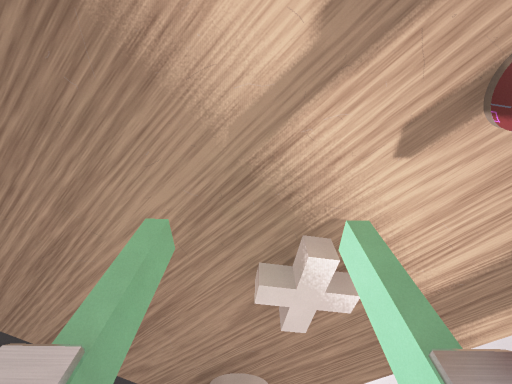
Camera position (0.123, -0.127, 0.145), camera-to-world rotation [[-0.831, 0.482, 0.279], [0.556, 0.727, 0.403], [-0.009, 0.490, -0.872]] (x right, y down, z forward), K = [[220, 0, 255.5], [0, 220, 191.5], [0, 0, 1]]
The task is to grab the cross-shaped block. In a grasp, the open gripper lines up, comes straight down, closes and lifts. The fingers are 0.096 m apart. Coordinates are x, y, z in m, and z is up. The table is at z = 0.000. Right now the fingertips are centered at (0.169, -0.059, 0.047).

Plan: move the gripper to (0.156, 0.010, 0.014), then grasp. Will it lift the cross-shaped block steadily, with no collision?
Yes.

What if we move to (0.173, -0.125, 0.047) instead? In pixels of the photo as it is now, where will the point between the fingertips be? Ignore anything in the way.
(170, 142)

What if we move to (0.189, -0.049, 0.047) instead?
(239, 257)

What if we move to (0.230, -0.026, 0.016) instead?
(218, 266)

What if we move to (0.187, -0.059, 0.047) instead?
(232, 245)
